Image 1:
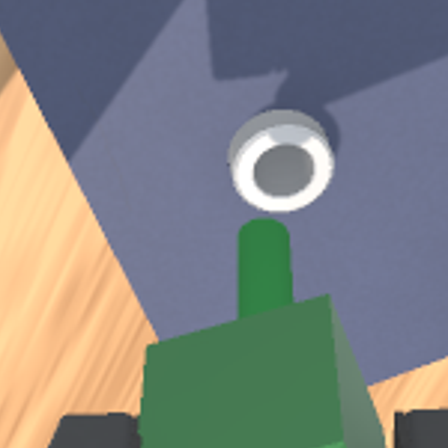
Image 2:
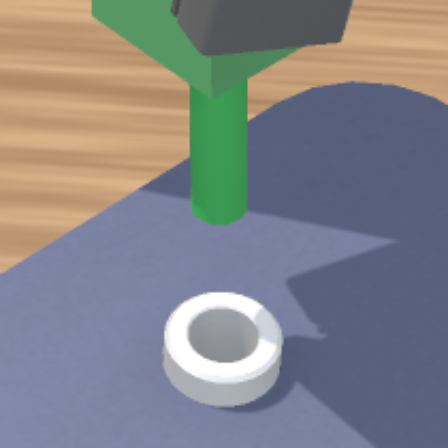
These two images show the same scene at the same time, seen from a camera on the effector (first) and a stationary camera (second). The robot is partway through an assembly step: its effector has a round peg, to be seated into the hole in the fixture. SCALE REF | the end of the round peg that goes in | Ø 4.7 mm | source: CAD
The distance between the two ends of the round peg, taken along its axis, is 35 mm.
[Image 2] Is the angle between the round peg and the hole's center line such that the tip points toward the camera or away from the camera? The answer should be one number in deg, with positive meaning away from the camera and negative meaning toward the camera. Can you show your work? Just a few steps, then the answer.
Tip at [219, 210]
10 mm back along its center line: [218, 117]
If it were straight, that would be at [226, 127]
The difference has a component of 10.1 px away from the camera
At about 9.02 px/mm, that's 10.1 / 9.02 = 1.1 mm
Its rear end leans asin(1.1 / 10) = 6° that way, so its tip points toward the camera
So: -6

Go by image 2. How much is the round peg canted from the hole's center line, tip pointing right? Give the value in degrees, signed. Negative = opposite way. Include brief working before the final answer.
Tip at [219, 210]
10 mm back along its center line: [218, 117]
If it were straight, that would be at [226, 127]
The difference has a component of 8.4 px left
At about 12.47 px/mm, that's 8.4 / 12.47 = 0.7 mm
Its rear end leans asin(0.7 / 10) = 4° that way, so its tip points right
So: 4

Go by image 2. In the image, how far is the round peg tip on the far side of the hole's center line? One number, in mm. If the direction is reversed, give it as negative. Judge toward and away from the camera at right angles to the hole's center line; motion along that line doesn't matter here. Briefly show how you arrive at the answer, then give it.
Image 2: tip at [219, 210], hole at [223, 333]
Image 1: tip at [263, 235], hole at [284, 171]
Let g be the gap along the axis, d the offset away from image 2's camera, and s the offset to the right in image 2
s ≈ -1.2 mm
In image 2 it looks 10.0 mm out along the axis: 0.64 g + 0.77 d = 10.0
In image 1 it looks 4.9 mm out along the axis: 0.54 g - 0.56 d - 0.62 s = 4.9
Solving: g = 11.4 mm, d = 3.5 mm
So: 3.5
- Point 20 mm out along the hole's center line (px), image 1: [323, 296]
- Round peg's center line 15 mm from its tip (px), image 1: [266, 345]
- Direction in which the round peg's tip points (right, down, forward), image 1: [-0.04, -0.51, 0.86]
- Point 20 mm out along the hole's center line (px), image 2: [237, 171]
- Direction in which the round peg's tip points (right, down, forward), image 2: [0.04, 0.81, 0.58]
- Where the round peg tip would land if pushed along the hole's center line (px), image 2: [212, 300]
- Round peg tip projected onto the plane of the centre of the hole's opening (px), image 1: [245, 169]
